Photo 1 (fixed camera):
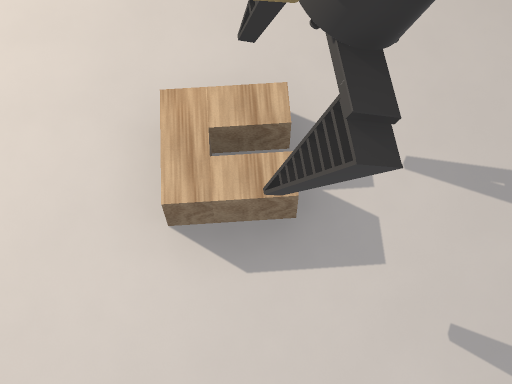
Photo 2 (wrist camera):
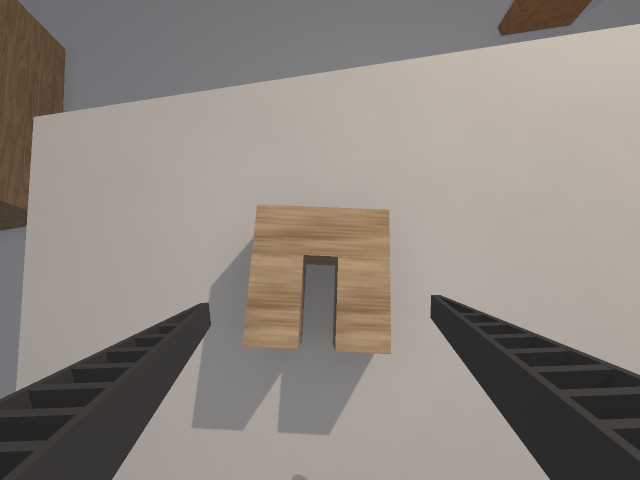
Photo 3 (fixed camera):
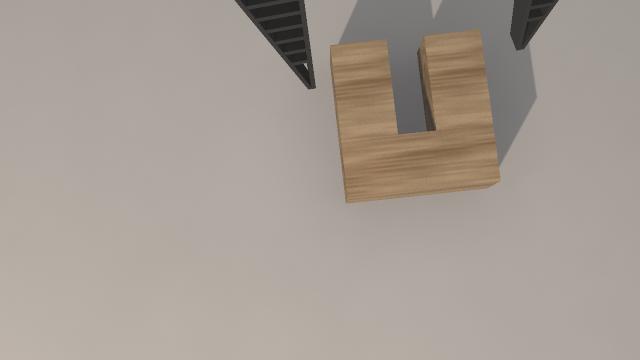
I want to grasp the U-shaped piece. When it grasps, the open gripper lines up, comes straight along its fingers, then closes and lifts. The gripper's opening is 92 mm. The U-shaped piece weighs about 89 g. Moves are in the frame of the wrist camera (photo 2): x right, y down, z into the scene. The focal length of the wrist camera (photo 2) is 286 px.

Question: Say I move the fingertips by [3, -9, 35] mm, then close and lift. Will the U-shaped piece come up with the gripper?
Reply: Yes

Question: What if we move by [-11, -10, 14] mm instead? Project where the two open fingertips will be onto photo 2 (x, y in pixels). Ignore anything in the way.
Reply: [197, 284] and [395, 277]

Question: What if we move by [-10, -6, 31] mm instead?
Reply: [212, 287] and [388, 281]

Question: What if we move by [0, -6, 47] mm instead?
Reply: [241, 282] and [399, 276]

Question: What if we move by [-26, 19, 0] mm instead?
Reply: [146, 359] and [367, 351]
